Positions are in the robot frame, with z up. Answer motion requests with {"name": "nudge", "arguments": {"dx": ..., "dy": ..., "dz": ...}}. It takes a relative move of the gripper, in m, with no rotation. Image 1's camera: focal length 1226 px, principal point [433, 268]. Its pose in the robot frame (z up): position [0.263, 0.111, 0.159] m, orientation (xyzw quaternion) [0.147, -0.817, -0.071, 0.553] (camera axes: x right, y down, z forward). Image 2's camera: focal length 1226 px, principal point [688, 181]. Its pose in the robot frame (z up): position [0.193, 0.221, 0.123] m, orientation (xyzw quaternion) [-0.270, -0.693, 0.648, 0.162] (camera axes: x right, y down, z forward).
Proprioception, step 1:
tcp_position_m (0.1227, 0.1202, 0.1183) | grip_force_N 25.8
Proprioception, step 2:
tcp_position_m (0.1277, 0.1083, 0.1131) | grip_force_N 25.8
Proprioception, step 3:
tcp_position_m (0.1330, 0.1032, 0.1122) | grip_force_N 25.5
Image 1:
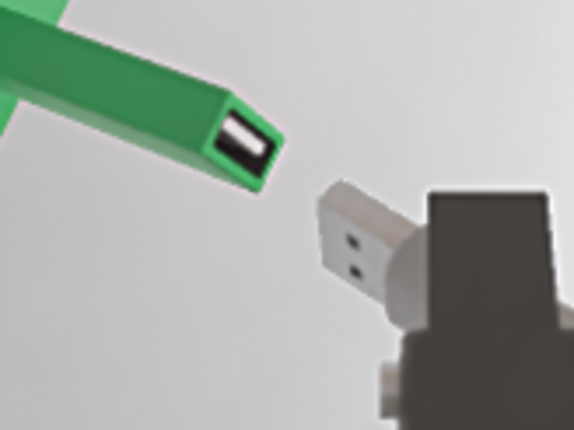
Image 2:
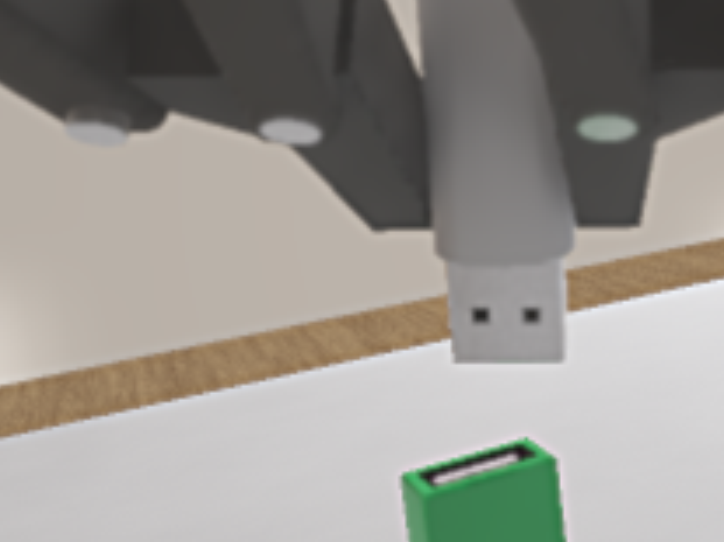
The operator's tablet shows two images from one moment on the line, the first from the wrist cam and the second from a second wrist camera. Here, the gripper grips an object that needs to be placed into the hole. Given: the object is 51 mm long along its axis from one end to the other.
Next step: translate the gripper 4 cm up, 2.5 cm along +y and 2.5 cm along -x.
{"name": "nudge", "arguments": {"dx": -0.0250, "dy": 0.0250, "dz": 0.0400}}
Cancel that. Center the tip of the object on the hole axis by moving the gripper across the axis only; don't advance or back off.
{"name": "nudge", "arguments": {"dx": 0.0032, "dy": -0.0047, "dz": 0.0003}}
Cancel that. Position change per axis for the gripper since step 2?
(0.0053, -0.0051, -0.0009)
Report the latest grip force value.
25.5 N
